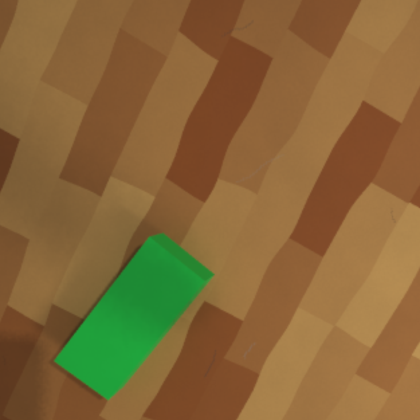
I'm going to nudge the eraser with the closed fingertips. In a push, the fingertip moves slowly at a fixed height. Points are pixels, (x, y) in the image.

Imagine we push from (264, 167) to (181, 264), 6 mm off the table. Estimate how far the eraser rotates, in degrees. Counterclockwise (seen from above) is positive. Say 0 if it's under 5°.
0
